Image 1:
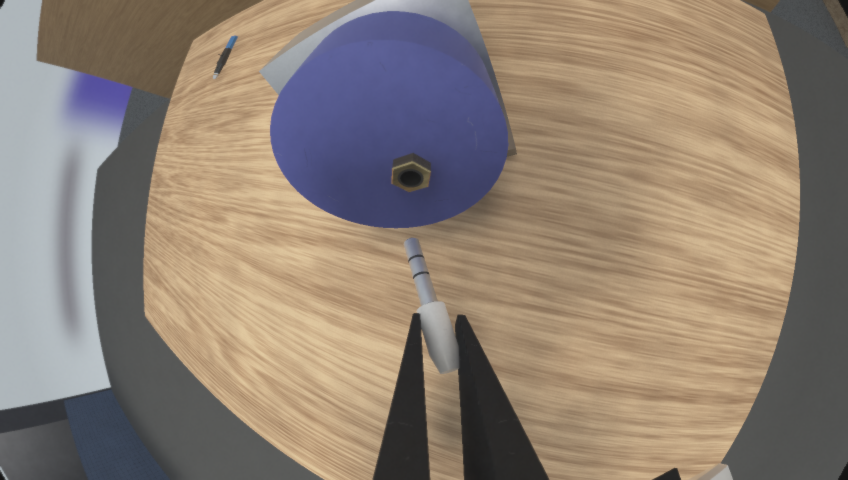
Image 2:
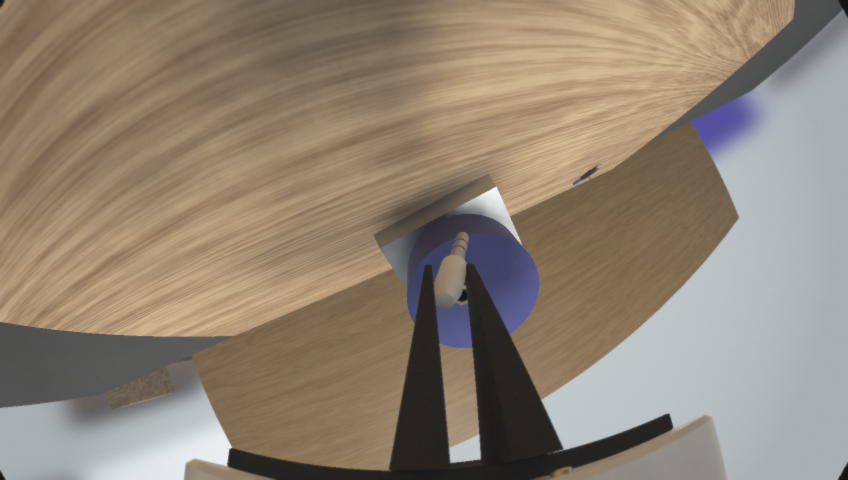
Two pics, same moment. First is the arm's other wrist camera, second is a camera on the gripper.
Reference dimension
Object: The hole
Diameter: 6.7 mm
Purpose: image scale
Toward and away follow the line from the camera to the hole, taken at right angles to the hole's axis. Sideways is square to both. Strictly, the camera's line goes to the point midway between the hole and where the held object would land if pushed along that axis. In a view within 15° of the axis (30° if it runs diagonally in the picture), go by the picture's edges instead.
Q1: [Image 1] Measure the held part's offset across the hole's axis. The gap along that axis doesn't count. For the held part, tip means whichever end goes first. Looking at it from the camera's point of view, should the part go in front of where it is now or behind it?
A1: front
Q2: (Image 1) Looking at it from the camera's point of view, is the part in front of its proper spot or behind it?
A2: behind
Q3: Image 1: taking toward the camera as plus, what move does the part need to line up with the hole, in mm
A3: +34.1 mm
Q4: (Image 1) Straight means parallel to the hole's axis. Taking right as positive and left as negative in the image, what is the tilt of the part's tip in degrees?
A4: -16°
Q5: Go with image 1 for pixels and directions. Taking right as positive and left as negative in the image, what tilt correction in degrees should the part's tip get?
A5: 16°
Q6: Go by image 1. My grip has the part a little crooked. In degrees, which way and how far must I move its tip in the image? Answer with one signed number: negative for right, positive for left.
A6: -16°
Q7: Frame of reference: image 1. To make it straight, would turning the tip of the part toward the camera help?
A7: Yes
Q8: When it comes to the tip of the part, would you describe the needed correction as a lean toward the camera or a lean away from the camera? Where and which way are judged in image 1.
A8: Toward
